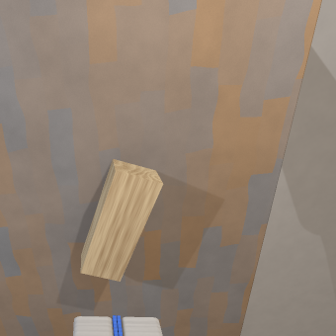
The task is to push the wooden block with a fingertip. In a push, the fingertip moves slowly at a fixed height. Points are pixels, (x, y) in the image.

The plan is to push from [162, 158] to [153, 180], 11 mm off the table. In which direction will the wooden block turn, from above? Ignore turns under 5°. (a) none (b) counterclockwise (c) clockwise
a
